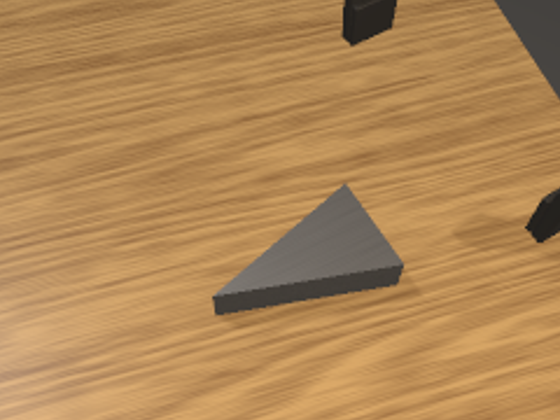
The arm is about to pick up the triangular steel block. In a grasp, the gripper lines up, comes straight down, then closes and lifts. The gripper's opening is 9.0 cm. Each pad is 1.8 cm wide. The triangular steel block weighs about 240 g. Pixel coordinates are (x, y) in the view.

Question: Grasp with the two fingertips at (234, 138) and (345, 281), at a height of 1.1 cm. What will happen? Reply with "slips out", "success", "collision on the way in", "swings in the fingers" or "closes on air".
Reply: collision on the way in
